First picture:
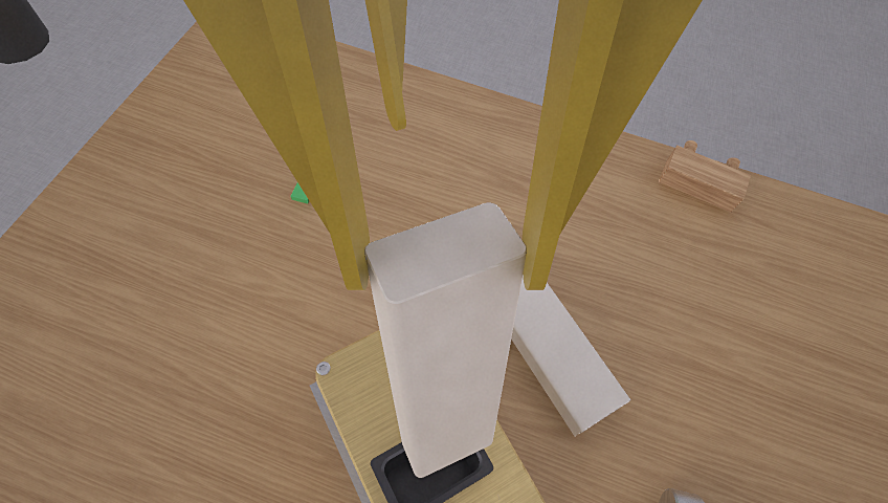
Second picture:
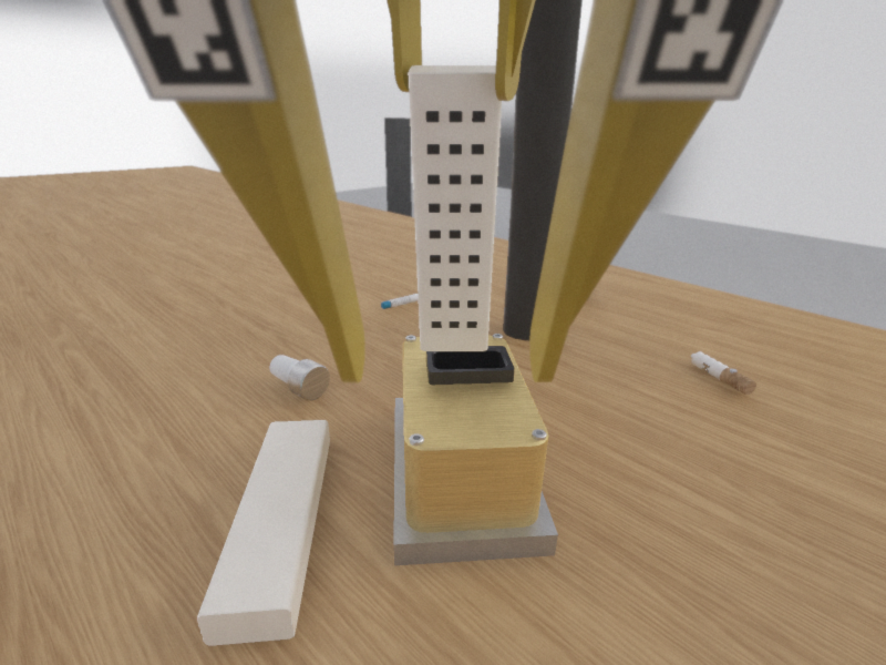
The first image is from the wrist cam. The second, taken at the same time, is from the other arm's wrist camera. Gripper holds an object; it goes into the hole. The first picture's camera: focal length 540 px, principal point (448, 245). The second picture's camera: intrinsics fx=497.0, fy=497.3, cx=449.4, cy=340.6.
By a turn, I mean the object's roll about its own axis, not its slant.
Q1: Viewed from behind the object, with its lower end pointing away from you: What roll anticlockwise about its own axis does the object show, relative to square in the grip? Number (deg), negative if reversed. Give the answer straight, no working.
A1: 25

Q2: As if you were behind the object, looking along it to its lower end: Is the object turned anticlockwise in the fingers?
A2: yes
